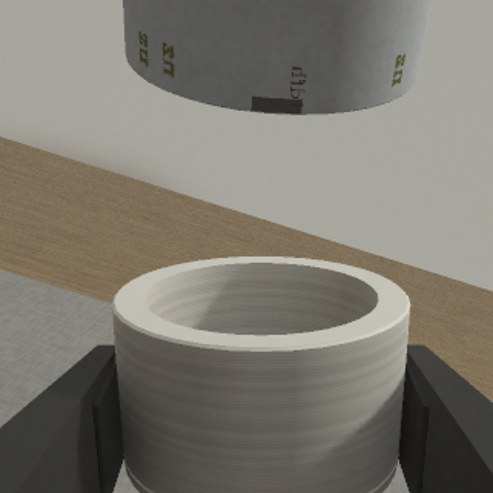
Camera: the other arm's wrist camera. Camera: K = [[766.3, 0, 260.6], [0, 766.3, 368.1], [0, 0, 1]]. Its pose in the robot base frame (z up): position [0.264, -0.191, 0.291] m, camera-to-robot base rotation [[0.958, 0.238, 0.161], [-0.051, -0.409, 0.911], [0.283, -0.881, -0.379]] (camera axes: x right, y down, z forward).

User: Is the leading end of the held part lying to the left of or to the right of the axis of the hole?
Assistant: right

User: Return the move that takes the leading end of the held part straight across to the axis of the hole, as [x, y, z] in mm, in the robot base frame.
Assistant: [-0.4, 15.5, -0.4]

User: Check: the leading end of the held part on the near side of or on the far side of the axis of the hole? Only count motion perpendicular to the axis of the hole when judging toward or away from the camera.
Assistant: near side

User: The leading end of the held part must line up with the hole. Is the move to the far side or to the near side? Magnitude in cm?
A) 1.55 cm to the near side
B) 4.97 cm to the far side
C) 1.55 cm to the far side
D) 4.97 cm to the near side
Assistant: C

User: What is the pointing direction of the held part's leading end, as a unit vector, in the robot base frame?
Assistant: [0.22, 0.27, -0.94]

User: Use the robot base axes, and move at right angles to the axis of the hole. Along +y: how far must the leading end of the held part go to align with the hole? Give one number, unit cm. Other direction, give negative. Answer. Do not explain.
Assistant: +1.55

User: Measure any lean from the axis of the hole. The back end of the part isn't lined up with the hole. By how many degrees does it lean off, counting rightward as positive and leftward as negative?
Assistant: +4°

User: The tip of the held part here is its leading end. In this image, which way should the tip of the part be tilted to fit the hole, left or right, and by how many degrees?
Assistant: Right, 4 degrees

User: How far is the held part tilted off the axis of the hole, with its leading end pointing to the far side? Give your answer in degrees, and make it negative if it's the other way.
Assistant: +16

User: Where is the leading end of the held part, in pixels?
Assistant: (272, 61)

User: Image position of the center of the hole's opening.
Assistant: (261, 293)

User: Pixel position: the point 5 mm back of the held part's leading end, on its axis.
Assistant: (275, 14)

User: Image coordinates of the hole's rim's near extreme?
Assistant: (260, 335)

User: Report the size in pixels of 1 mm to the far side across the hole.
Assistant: 2.0

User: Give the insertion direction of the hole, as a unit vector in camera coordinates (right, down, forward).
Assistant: [0.00, 0.92, 0.39]

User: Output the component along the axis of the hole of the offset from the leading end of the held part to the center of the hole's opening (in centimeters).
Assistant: 3.27

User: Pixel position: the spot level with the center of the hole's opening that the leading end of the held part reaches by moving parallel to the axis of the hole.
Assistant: (270, 330)

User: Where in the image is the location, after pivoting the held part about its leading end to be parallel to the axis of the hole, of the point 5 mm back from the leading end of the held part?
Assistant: (272, 13)
